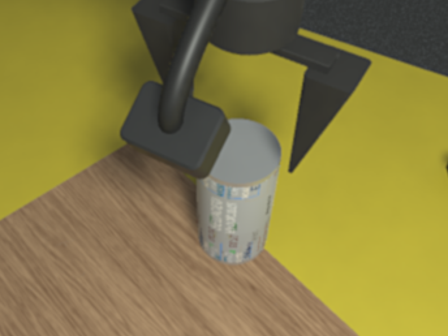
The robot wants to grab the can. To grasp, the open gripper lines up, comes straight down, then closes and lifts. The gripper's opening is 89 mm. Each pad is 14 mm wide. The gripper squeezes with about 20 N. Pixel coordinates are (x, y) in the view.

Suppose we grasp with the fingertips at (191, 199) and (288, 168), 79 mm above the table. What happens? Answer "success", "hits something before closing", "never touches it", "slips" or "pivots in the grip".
success
